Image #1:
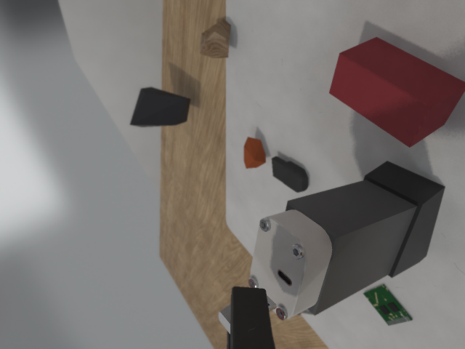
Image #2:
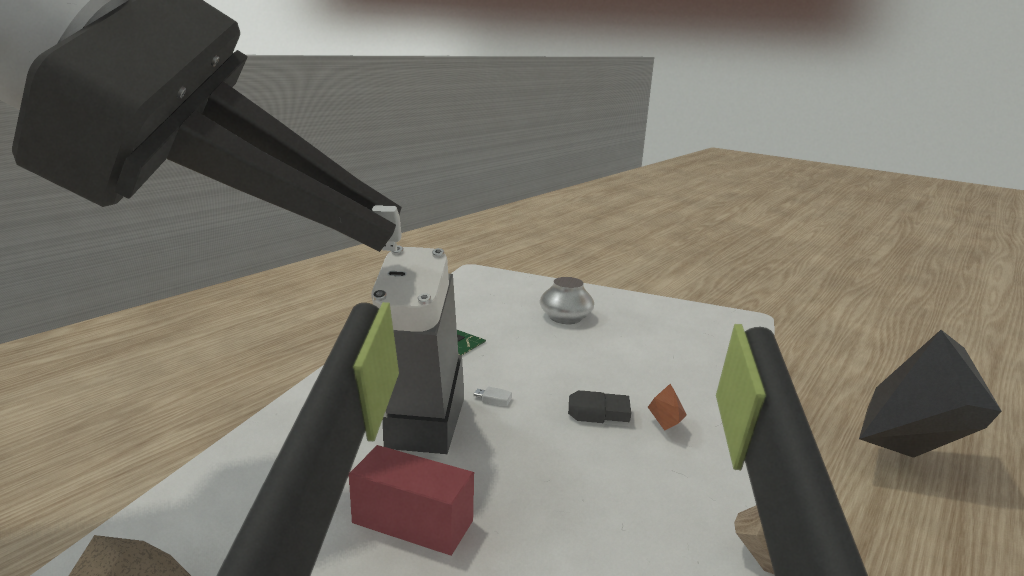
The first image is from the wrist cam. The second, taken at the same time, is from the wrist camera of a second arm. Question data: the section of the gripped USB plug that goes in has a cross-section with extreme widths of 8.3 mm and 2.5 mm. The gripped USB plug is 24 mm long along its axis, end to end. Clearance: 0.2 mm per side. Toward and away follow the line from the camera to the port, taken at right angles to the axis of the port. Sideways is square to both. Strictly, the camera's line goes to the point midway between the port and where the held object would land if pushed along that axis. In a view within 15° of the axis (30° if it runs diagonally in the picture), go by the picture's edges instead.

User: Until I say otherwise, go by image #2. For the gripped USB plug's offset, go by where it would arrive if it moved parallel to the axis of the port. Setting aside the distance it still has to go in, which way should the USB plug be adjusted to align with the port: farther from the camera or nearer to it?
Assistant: Nearer
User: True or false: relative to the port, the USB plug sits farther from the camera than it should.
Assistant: True
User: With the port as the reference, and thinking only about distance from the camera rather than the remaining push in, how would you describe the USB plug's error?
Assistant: Further from the camera than the target
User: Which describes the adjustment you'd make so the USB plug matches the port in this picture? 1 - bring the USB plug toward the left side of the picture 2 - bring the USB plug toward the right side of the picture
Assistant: 2
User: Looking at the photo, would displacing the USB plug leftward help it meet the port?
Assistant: No
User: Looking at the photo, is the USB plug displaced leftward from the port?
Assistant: Yes
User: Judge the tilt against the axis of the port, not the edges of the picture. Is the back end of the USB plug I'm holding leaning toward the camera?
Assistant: No.
